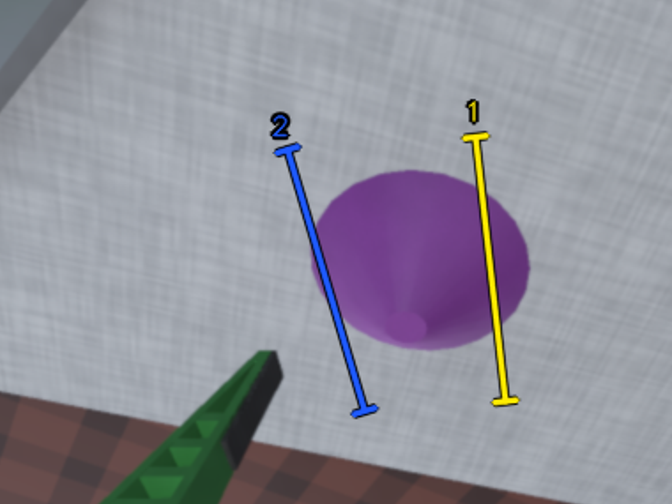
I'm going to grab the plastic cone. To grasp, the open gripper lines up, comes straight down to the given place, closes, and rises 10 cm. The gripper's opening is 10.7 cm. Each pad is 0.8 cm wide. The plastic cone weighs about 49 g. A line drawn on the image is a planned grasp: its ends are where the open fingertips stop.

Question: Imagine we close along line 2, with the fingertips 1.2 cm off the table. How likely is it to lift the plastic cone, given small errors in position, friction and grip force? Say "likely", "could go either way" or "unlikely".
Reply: unlikely
